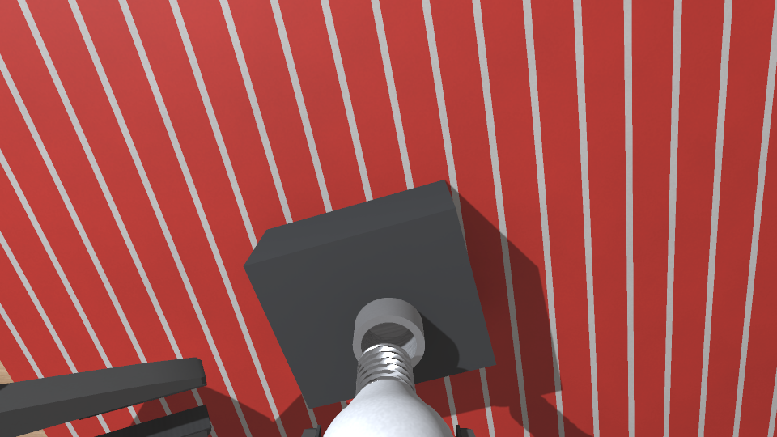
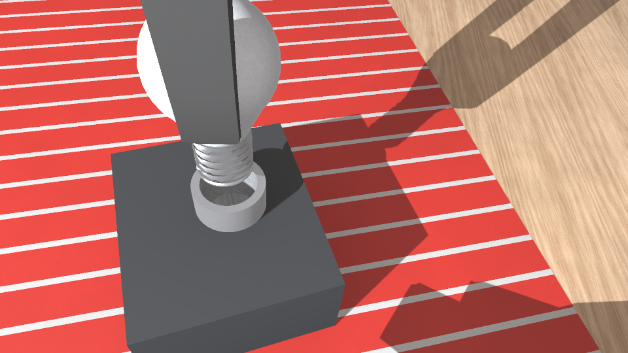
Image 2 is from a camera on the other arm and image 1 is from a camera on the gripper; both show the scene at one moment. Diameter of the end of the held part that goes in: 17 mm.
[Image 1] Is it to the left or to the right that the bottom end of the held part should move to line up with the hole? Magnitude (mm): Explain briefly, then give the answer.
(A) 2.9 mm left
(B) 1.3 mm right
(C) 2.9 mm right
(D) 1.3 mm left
Leading end at [384, 364], hole at [388, 346]
Gap along the axis ≈ 9.1 mm
Pushed straight in, it lands at [384, 346]
Its miss has a component of 4.0 px to the left
Scale that way ≈ 3.1 px/mm
Offset = 4.0 / 3.1 = 1.3 mm
=> B
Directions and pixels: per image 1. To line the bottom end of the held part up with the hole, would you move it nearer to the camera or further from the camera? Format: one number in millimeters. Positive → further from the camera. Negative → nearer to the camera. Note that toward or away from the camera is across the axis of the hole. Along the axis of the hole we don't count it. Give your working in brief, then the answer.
Image 1: leading end at [384, 364], hole at [388, 346]
Image 2: leading end at [225, 166], hole at [228, 182]
Let g be the gap along the axis, d the offset away from image 1's camera, and s the offset to the right in image 1
s ≈ -1.3 mm
In image 1 it looks 5.5 mm out along the axis: 0.6 g + 0.8 d + 0.01 s = 5.5
In image 2 it looks -0.2 mm across the axis (right is positive): 0.98 d + 0.18 s = -0.2
Solving: g = 9.1 mm, d = 0.0 mm
=> 0.0
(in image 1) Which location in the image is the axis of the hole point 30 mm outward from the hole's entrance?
[388, 417]
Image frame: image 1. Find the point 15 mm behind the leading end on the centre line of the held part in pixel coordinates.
[385, 400]
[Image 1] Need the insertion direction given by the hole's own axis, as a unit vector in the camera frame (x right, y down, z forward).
[0.00, -0.36, 0.93]
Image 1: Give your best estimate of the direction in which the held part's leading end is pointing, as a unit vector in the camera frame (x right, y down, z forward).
[-0.03, -0.35, 0.94]
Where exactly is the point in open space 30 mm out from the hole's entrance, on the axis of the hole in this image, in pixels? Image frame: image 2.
[219, 111]
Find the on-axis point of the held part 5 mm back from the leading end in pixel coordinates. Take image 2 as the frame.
[224, 155]
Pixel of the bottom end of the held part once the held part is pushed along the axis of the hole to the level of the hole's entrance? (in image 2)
[228, 185]
